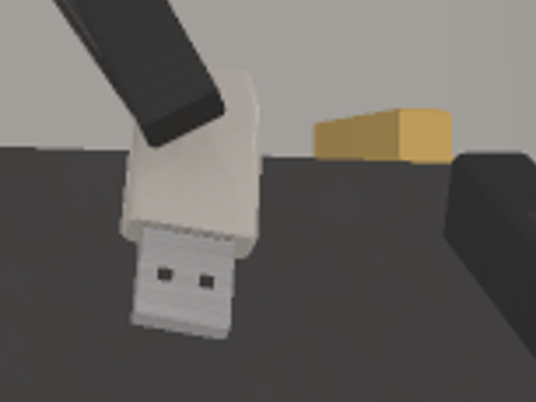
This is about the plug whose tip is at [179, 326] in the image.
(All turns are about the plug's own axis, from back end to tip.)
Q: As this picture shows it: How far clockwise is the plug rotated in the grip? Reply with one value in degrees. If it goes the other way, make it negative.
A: 17
